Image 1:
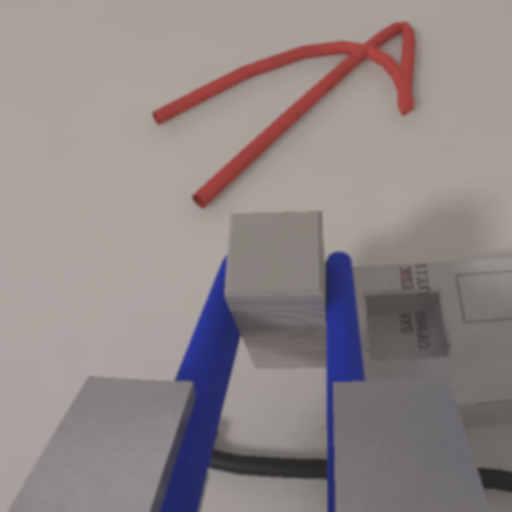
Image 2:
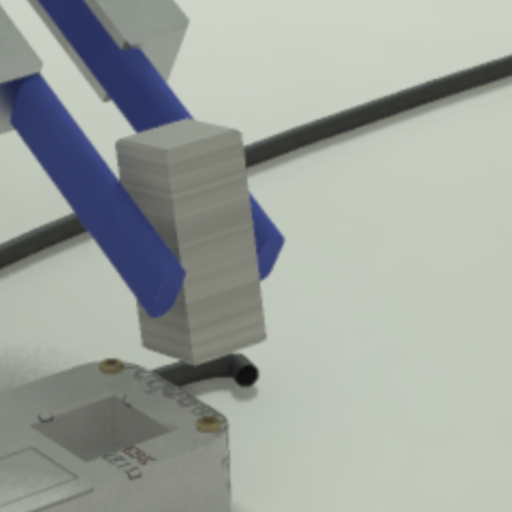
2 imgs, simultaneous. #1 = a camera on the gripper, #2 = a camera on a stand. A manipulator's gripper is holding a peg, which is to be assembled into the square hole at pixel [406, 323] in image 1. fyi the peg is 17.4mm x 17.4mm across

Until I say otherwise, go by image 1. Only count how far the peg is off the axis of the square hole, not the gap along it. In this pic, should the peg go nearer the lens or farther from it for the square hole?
Farther
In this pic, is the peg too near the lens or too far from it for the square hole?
Too near
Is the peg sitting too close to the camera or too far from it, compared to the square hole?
Too close
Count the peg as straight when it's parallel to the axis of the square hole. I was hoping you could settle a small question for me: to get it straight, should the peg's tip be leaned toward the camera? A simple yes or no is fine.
Yes
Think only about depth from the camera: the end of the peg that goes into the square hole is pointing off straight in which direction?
Away from the camera
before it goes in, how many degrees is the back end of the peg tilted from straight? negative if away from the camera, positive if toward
+9.2°
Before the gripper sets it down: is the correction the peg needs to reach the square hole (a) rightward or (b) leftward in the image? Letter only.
a
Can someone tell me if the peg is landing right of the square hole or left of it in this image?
It's landing left of it.
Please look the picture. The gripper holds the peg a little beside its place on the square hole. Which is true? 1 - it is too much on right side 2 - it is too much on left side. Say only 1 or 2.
2
